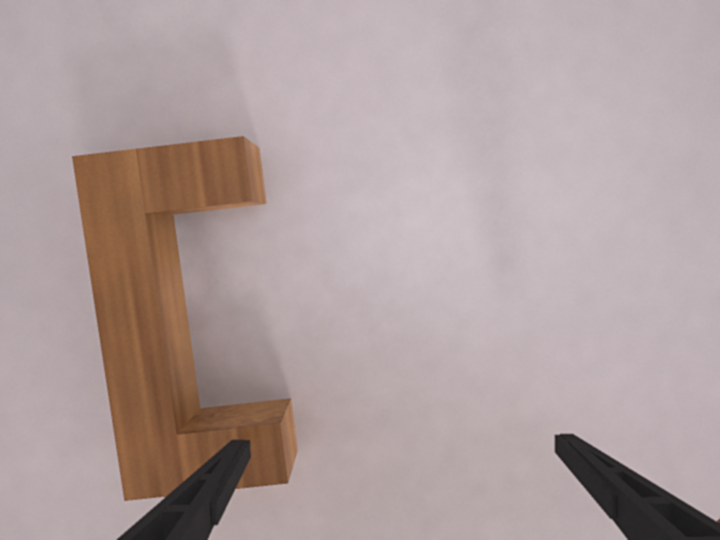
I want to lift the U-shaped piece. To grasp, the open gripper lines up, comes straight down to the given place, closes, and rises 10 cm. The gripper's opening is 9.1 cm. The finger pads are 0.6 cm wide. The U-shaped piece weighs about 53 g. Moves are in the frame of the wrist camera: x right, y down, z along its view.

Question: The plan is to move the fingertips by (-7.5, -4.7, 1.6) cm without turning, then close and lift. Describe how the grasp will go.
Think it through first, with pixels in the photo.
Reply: Open fingertips: (31, 290) and (307, 284)
Their height above the table: 1.3 cm
Way in: clear.
The fingers overlap it by 1.3 cm from their tips.
Width at the pads: 1.9 cm
Once gripped, the pads press on it head-on.
Weight: about 53 g
Center of mass: (175, 318), 1.4 cm horizontally from the middle of where it's gripped
The pads can hold that.
Answer: It's held firmly, and lifts cleanly.
